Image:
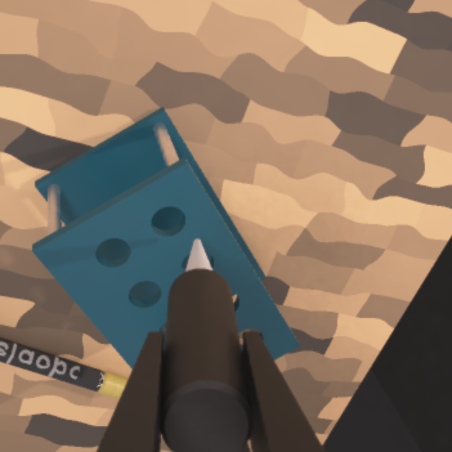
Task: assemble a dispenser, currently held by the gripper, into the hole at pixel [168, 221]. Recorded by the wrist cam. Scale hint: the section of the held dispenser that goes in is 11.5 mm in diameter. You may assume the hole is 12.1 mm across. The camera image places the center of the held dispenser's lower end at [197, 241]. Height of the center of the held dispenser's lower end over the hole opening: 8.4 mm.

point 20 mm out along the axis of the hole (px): [178, 254]
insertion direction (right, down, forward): [-0.19, -0.45, 0.87]
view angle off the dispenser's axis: 18 degrees
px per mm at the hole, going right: 2.9
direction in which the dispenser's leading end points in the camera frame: [0.00, -0.21, 0.98]
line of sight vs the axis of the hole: 33 degrees
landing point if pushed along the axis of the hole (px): [192, 228]
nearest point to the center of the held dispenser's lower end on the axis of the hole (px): [172, 234]
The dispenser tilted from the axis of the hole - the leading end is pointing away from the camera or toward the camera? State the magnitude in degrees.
18 degrees away
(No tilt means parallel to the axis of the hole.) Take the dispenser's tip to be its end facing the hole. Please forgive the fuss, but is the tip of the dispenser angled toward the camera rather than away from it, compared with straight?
No
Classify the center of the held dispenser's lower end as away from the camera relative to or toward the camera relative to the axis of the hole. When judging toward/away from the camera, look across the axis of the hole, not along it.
away
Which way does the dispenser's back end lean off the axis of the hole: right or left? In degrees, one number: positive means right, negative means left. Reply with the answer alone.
-6
